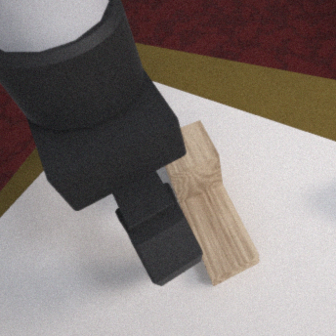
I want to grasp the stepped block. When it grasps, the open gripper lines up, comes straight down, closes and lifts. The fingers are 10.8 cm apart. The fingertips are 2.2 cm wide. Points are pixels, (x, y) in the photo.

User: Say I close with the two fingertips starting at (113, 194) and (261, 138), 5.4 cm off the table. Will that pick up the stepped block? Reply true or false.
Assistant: true
